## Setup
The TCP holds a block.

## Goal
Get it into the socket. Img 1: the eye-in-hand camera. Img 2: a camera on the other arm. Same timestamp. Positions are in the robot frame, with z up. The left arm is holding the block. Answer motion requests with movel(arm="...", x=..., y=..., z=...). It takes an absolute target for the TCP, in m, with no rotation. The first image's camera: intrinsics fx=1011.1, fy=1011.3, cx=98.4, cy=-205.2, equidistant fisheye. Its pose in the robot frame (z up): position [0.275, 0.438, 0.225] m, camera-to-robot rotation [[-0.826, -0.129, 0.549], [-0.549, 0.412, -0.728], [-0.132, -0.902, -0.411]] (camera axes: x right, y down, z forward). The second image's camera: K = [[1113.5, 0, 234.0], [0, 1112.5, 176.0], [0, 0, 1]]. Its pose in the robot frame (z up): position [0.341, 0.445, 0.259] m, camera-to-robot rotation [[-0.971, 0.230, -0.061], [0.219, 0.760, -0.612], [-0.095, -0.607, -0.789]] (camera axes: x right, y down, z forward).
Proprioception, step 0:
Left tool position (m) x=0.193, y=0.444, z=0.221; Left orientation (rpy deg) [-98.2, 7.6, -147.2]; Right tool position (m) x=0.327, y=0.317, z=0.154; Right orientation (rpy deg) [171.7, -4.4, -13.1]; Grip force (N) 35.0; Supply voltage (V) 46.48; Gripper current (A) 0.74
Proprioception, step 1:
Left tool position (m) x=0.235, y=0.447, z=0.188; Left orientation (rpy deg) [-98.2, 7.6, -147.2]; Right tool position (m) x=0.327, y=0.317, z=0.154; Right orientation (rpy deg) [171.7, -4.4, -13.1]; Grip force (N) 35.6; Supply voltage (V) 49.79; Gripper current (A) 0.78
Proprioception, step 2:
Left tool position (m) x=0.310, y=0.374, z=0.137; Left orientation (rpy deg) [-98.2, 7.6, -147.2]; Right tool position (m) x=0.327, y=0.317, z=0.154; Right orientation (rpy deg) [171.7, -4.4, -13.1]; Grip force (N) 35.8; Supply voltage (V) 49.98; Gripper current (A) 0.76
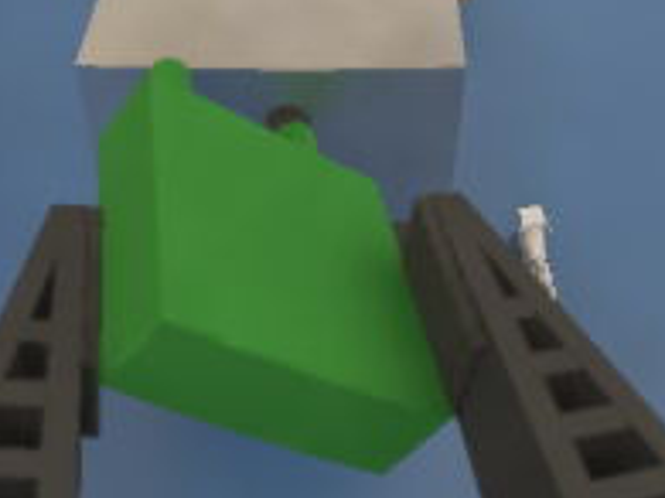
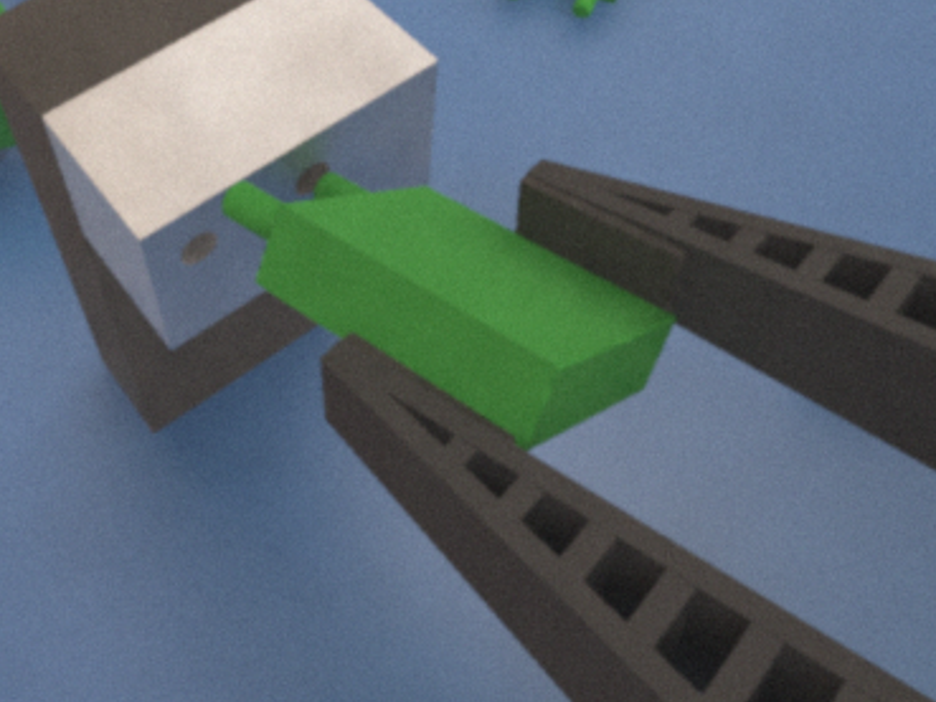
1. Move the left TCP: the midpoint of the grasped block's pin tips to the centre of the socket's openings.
movel(arm="left", x=0.314, y=0.373, z=0.132)

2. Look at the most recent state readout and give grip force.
35.8 N
